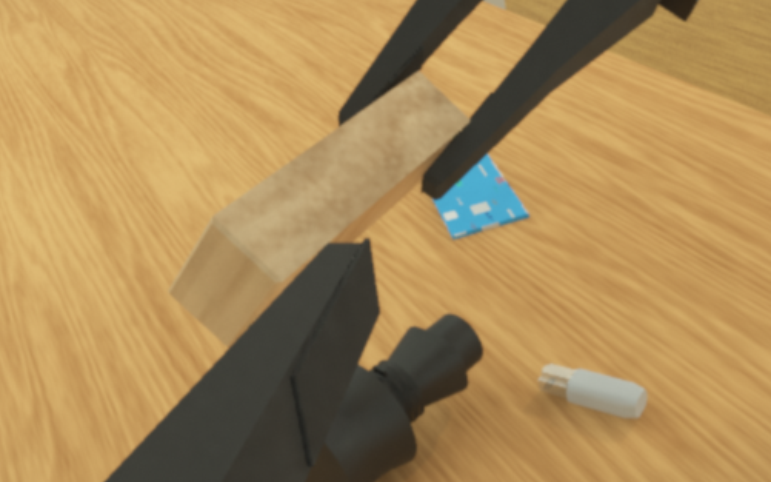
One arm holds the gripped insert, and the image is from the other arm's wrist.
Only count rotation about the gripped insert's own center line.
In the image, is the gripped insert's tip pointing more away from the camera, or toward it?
toward
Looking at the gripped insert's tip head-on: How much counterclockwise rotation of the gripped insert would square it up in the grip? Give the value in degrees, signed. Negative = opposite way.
11
